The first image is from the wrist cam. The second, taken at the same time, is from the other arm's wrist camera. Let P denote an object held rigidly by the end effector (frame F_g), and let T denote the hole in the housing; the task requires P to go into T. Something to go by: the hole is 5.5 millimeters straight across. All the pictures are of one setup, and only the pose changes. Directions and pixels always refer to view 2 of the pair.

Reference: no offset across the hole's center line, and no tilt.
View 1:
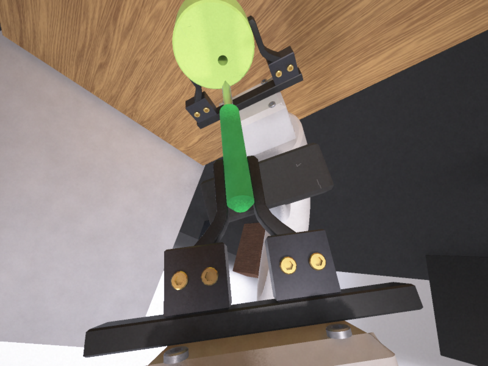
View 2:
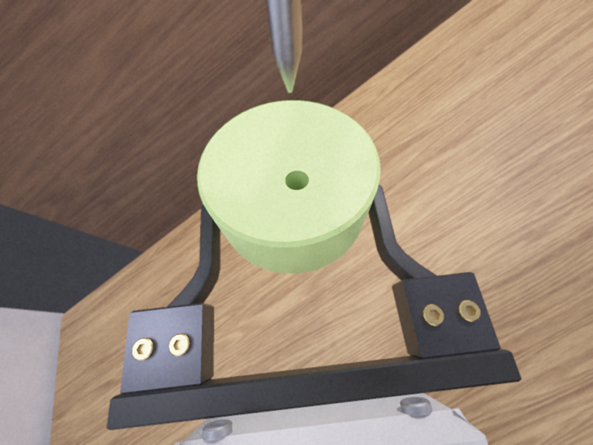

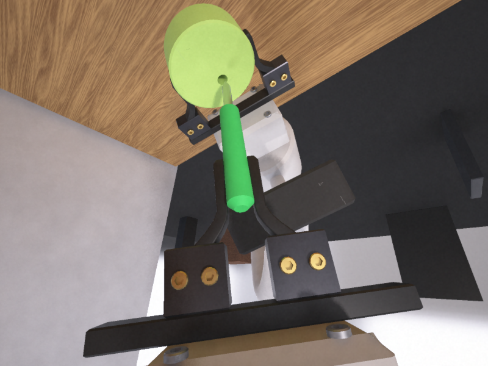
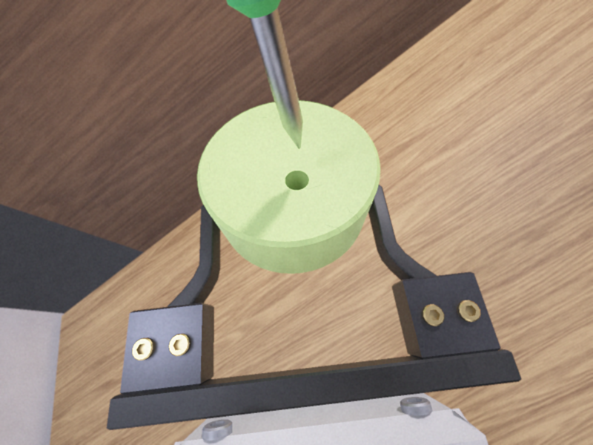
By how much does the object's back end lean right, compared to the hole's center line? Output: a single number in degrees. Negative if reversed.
-10

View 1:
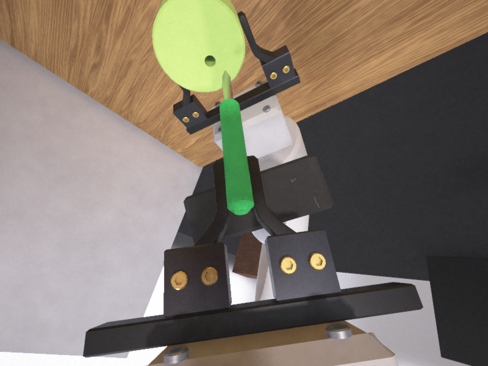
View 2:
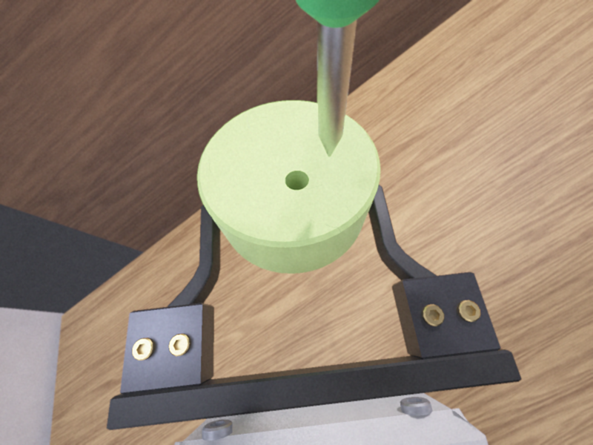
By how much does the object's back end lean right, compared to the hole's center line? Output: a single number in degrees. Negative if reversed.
-2
